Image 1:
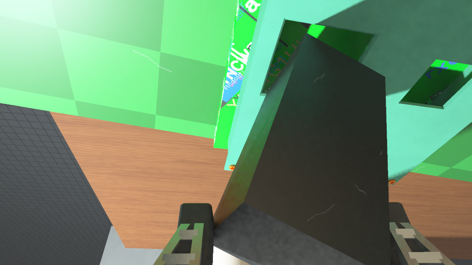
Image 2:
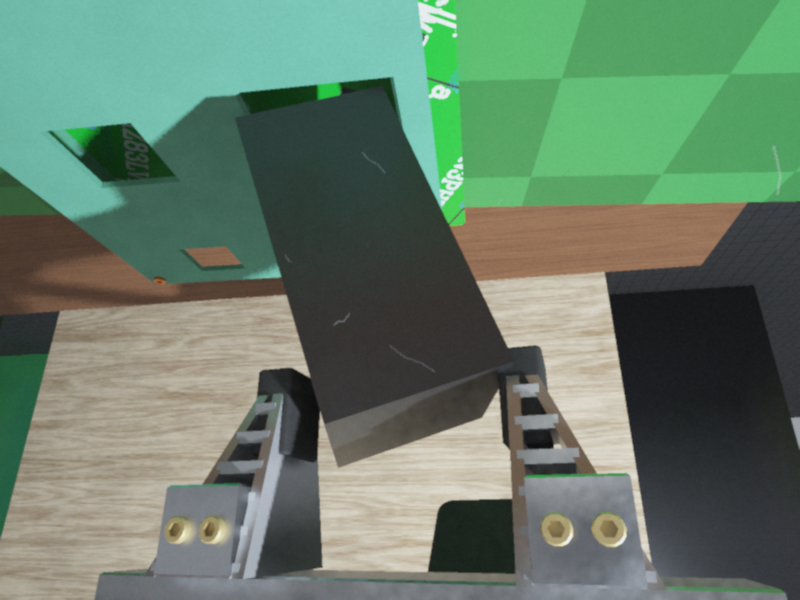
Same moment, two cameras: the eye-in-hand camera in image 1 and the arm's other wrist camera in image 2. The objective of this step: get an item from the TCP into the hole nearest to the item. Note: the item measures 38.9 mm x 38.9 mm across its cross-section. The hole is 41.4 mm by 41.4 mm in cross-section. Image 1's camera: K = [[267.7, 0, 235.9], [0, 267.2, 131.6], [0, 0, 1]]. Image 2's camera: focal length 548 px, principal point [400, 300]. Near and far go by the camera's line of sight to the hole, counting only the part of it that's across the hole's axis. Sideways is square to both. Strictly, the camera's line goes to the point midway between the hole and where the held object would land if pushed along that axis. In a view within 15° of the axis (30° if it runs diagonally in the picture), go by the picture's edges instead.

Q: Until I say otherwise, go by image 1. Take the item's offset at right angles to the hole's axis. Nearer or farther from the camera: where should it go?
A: nearer
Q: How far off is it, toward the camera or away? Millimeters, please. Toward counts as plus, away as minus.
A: -4.7 mm
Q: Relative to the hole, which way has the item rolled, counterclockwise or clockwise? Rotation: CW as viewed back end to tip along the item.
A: clockwise
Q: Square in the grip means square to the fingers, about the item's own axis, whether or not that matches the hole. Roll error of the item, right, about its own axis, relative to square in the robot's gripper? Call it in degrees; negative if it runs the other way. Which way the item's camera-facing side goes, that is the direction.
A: 20.3
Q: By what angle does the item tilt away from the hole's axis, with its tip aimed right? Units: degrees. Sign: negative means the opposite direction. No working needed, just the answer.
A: 17.3
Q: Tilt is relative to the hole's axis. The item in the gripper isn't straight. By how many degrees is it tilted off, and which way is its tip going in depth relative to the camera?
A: 10.3°, tip away from the camera
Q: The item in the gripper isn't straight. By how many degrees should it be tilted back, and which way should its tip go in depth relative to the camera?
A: 10.3°, tip toward the camera
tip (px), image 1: [319, 85]
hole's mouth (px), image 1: [313, 68]
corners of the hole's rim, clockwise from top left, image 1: [285, 20], [376, 35], [334, 103], [261, 94]
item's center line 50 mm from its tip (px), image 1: [300, 167]
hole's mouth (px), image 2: [332, 138]
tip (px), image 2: [317, 154]
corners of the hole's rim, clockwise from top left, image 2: [238, 95], [390, 79], [408, 174], [287, 184]
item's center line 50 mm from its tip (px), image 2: [371, 299]
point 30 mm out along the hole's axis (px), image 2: [326, 225]
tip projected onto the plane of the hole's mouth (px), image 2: [319, 131]
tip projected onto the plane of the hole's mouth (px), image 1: [316, 74]
